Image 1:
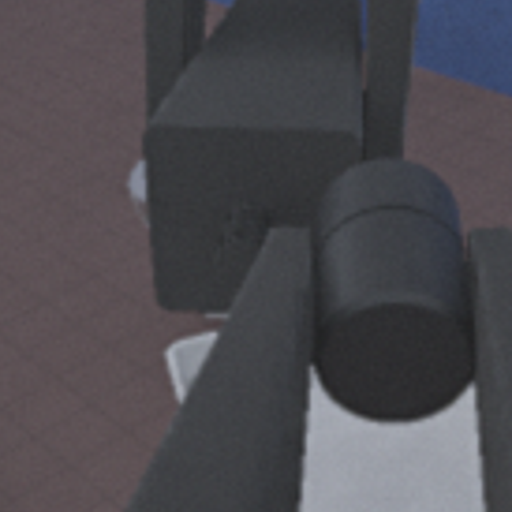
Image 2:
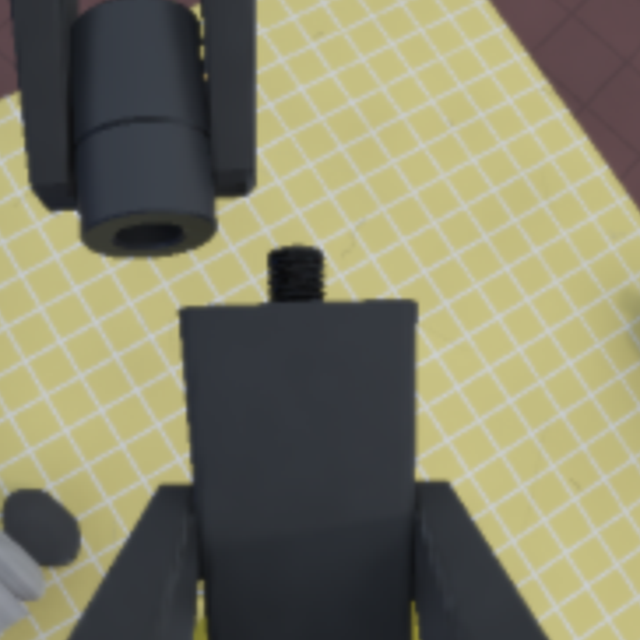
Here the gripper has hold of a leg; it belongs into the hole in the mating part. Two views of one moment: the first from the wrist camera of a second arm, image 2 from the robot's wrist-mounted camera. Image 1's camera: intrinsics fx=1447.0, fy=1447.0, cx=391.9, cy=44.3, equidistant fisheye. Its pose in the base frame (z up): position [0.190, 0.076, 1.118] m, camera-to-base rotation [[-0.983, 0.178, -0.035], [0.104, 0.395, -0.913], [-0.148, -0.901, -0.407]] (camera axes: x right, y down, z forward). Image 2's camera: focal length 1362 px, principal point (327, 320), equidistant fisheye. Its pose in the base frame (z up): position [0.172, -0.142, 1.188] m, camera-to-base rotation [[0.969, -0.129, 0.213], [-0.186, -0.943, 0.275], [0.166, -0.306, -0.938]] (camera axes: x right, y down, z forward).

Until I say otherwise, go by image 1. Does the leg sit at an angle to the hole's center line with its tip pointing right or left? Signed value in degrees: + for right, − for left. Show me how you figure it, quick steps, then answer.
Tip at (243, 267)
50 mm back along its center line: (285, 104)
If it were straight, that would be at (263, 103)
The difference has a component of 22.2 px right
At about 6.24 px/mm, that's 22.2 / 6.24 = 3.6 mm
Its rear end leans asin(3.6 / 50) = 4° that way, so its tip points left
Answer: -4
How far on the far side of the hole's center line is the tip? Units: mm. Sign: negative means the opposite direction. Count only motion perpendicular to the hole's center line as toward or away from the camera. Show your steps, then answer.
Image 1: tip at (243, 267), hole at (388, 220)
Image 2: tip at (295, 253), hole at (149, 237)
Let g be the gap along the axis, d the offset away from image 1's camera, and s the offset to the right in image 1
s ≈ -18.3 mm
In image 1 it looks -5.2 mm out along the axis: 0.5 g - 0.86 d - 0.09 s = -5.2
In image 2 it looks 3.7 mm out along the axis: 0.94 g + 0.34 d + 0.05 s = 3.7
Solving: g = 1.7 mm, d = 8.9 mm
Answer: 8.9
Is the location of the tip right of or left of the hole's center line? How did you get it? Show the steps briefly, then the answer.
Tip at (243, 267), hole at (388, 220)
Gap along the axis ≈ 1.6 mm
Pushed straight in, it lands at (242, 274)
Its miss has a component of 144.0 px left
Scale that way ≈ 7.89 px/mm
Offset = 144.0 / 7.89 = 18.3 mm
Answer: left
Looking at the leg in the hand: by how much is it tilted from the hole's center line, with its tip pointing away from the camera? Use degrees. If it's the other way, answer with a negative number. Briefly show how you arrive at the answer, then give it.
Tip at (243, 267)
50 mm back along its center line: (285, 104)
If it were straight, that would be at (263, 103)
The difference has a component of 0.2 px towards the camera
At about 5.65 px/mm, that's 0.2 / 5.65 = 0.0 mm
Its rear end leans asin(0.0 / 50) = 0° that way
Answer: 0
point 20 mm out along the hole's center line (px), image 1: (384, 148)
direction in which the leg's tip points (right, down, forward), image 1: [-0.04, 0.39, -0.92]
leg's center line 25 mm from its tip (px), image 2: (302, 438)
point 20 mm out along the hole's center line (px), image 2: (160, 388)
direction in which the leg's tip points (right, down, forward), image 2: [-0.04, -0.96, 0.27]
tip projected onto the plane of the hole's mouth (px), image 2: (294, 242)
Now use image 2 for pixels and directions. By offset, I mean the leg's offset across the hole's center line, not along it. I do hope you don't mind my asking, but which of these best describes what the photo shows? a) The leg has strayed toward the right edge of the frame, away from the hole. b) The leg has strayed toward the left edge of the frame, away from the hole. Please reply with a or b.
a
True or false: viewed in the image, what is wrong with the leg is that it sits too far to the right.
True
